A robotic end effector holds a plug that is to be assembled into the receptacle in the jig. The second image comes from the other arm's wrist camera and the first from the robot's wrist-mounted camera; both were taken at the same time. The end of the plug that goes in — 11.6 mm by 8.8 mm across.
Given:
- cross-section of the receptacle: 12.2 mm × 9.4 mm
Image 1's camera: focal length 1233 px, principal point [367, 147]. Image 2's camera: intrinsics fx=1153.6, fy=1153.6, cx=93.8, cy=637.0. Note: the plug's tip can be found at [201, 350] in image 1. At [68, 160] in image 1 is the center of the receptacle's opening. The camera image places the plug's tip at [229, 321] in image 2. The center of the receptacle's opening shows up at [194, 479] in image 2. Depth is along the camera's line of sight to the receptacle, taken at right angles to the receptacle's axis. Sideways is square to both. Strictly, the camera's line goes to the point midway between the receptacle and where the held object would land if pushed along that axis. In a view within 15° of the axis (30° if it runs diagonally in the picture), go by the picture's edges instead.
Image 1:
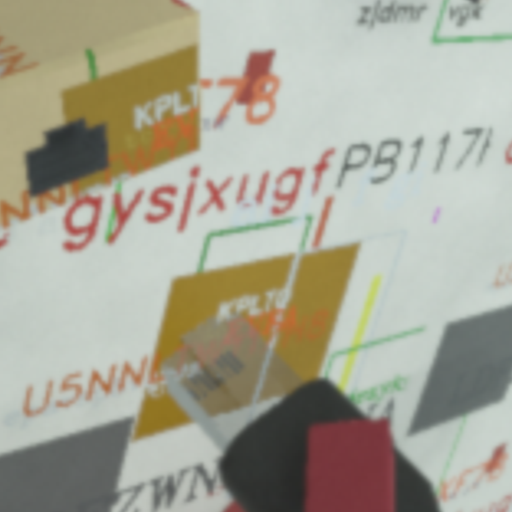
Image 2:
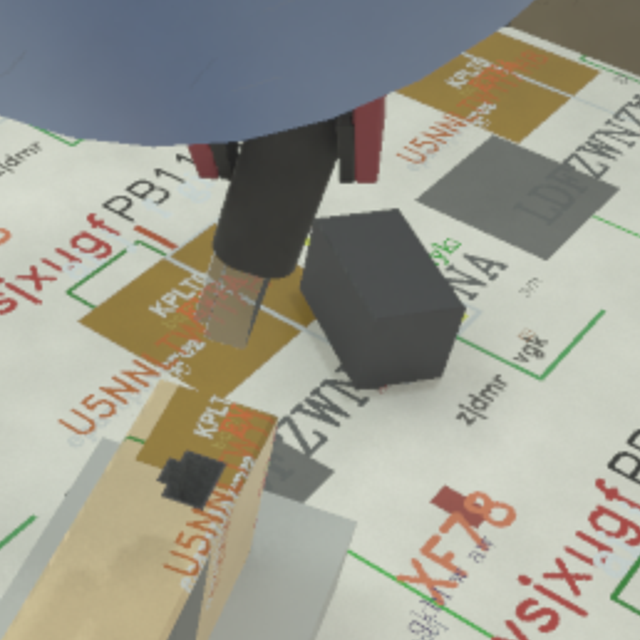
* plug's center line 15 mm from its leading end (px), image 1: [274, 430]
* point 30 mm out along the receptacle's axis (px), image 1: [182, 266]
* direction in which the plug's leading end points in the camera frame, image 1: [-0.66, -0.57, 0.49]
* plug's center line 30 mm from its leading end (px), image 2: [288, 148]
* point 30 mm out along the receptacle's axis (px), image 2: [212, 354]
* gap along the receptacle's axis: 42 mm
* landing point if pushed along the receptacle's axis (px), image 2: [201, 503]
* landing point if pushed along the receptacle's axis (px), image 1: [38, 190]
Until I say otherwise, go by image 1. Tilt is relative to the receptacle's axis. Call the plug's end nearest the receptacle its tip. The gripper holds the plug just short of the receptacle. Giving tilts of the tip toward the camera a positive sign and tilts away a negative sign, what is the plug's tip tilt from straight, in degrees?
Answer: +8°
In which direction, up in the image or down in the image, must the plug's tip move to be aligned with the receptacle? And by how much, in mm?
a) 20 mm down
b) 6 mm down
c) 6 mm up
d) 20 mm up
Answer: c
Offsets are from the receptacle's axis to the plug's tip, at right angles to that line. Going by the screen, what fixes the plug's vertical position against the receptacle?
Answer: Bring it higher
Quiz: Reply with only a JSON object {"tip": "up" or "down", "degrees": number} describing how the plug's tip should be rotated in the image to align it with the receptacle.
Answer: {"tip": "down", "degrees": 3}
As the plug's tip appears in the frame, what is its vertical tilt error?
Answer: Tip tilted up
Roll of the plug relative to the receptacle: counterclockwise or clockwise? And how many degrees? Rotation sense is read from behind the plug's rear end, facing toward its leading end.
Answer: counterclockwise, 11°
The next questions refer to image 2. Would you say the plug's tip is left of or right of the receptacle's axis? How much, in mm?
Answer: right, 2 mm
